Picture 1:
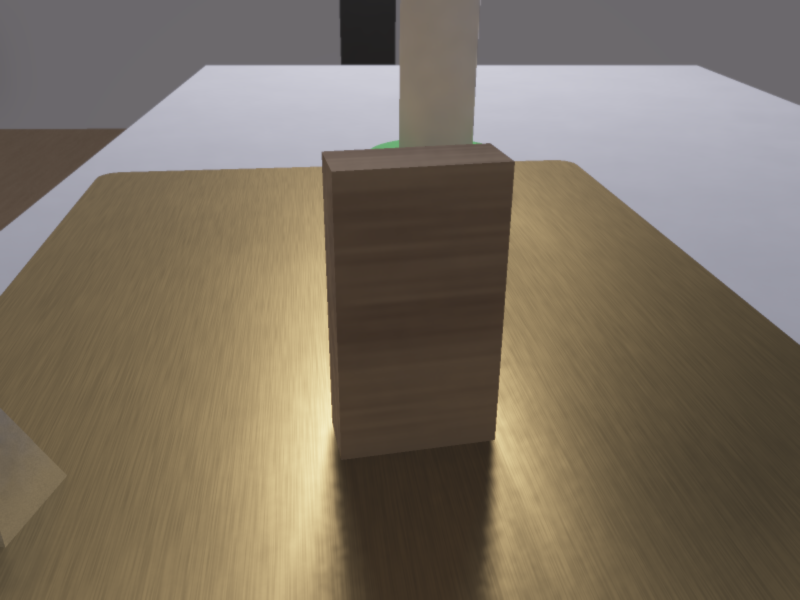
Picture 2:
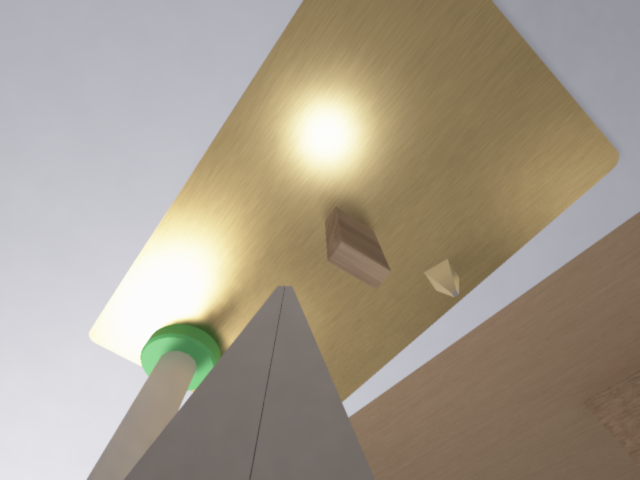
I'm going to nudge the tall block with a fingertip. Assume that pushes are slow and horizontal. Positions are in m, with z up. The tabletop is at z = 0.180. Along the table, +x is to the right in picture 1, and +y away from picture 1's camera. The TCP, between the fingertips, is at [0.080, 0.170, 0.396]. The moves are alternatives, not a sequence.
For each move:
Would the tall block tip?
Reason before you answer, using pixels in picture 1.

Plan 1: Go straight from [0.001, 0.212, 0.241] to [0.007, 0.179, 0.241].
Center of mass: [414, 305]
Path: [394, 212] to [415, 250]
The push is 0.061 m up, and the edge of the base is 0.010 m past the center of mass.
Tipping takes table friction over about 0.2, and most tables have more.
Answer: Yes

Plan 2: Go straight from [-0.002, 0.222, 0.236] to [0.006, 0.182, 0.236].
Center of mass: [414, 305]
Path: [384, 215] to [412, 262]
The push is 0.056 m up, and the edge of the base is 0.010 m past the center of mass.
Tipping takes table friction over about 0.2, and most tables have more.
Answer: Yes
